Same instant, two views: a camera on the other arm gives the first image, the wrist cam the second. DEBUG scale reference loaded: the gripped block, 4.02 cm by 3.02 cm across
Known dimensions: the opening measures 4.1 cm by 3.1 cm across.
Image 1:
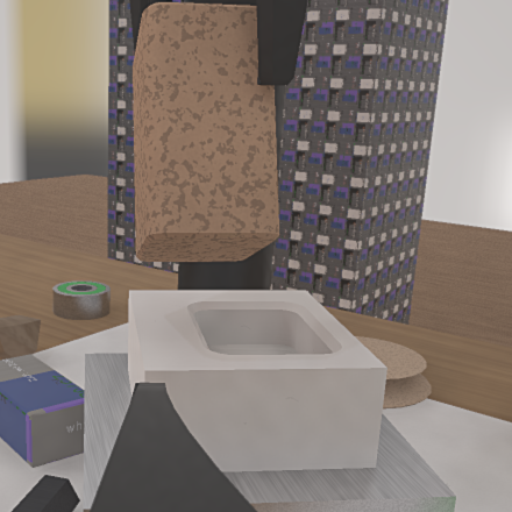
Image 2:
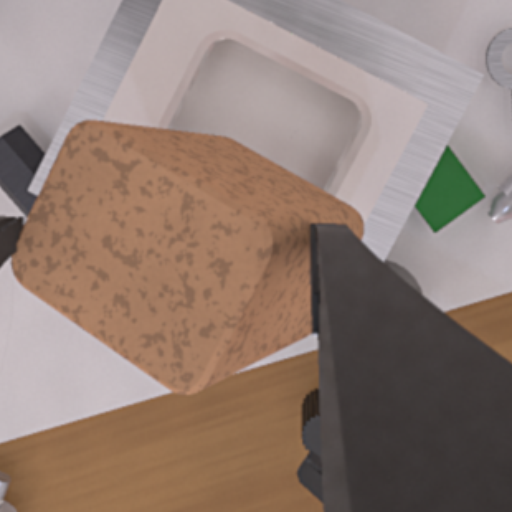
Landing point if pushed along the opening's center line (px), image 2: [265, 213]
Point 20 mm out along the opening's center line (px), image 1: [263, 252]
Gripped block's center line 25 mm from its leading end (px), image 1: [199, 151]
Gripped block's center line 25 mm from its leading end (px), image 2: [210, 241]
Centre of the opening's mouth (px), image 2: [263, 129]
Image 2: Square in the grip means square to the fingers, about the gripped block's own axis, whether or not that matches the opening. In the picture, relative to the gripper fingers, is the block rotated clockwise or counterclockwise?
It's rotated clockwise.
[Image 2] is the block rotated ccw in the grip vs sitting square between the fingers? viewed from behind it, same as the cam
no
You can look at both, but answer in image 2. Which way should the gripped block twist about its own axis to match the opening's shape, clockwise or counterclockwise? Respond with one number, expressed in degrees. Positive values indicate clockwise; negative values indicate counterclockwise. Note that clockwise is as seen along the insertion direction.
1
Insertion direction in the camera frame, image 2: [0.01, -0.09, 1.00]
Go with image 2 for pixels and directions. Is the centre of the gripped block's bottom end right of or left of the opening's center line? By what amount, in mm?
0.4 mm right
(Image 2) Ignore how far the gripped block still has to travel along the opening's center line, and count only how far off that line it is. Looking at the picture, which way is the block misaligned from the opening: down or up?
Down
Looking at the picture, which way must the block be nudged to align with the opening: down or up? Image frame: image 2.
Up
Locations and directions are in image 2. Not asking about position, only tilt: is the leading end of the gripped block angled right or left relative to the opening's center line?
Right
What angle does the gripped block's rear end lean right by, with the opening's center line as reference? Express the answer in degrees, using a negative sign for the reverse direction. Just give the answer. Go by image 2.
-19
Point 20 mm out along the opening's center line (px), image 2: [259, 138]
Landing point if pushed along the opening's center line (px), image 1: [198, 337]
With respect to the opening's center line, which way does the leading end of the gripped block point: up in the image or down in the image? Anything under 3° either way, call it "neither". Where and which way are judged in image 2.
Down
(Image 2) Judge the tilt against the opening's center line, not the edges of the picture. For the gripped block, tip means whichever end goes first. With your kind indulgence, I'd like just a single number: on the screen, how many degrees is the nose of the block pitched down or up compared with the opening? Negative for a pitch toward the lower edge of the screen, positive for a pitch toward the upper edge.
-9°
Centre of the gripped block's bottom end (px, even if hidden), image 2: [260, 234]
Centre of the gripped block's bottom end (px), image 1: [202, 250]
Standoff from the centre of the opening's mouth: 22.4 mm
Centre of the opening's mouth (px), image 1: [258, 325]
